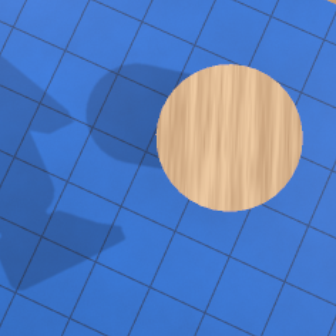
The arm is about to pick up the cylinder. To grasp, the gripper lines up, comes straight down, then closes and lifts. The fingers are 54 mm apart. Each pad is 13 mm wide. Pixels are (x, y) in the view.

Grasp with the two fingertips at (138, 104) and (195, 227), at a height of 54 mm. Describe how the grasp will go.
It slips out as the fingers close.
